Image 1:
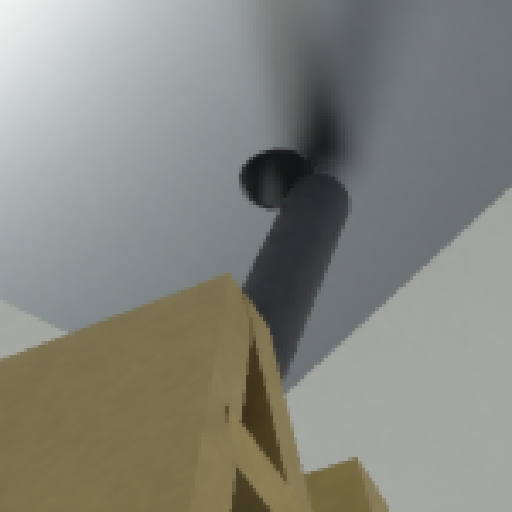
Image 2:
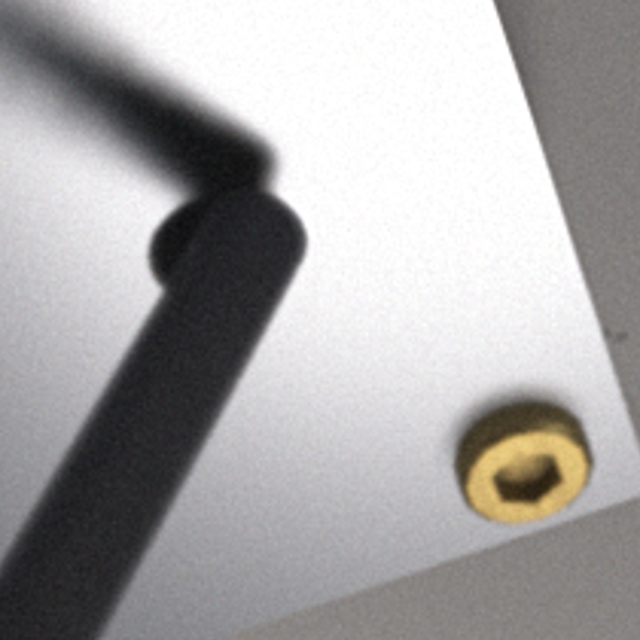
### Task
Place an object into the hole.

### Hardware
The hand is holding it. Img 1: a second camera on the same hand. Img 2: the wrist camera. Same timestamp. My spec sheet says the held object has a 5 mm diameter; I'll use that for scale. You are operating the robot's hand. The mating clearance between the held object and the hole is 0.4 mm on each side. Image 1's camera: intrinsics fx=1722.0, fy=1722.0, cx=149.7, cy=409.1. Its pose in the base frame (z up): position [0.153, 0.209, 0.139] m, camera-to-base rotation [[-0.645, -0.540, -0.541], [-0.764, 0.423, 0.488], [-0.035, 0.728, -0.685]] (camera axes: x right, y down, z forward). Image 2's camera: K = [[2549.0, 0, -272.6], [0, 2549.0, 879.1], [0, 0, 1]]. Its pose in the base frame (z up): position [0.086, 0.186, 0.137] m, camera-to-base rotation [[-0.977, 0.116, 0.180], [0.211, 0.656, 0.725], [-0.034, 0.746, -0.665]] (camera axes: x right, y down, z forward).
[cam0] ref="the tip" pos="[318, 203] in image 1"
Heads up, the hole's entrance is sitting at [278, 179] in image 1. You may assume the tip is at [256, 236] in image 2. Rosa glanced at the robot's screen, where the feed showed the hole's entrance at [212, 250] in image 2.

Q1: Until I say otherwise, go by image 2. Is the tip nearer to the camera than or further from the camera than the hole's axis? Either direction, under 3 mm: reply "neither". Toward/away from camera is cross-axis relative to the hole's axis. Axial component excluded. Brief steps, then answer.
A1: Image 2: tip at [256, 236], hole at [212, 250]
Image 1: tip at [318, 203], hole at [278, 179]
Let g be the gap along the axis, d the offset away from image 2's camera, and s the offset to the right in image 2
s ≈ 2.1 mm
In image 2 it looks -0.2 mm out along the axis: 0.58 g + 0.82 d - 0.01 s = -0.2
In image 1 it looks 3.1 mm across the axis (right is positive): -0.77 d + 0.64 s = 3.1
Solving: g = 2.9 mm, d = -2.3 mm
So: neither

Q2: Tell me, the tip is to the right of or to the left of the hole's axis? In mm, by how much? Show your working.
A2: Tip at [256, 236], hole at [212, 250]
Gap along the axis ≈ 2.9 mm
Pushed straight in, it lands at [250, 201]
Its miss has a component of 45.8 px to the right
Scale that way ≈ 21.47 px/mm
Offset = 45.8 / 21.47 = 2.1 mm
So: 2.1 mm right

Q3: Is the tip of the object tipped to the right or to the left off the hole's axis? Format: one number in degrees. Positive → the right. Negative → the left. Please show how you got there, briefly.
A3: Tip at [256, 236]
20 mm back along its center line: [113, 490]
If it were straight, that would be at [306, 514]
The difference has a component of 186.7 px to the left
At about 24.43 px/mm, that's 186.7 / 24.43 = 7.6 mm
Its rear end leans asin(7.6 / 20) = 22° that way, so its tip points to the right
So: +22
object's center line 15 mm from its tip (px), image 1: [288, 272]
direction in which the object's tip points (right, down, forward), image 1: [0.23, -0.43, 0.87]
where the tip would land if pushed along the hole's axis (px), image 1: [317, 180]

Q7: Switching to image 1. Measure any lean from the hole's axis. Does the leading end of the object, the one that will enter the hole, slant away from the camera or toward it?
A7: away
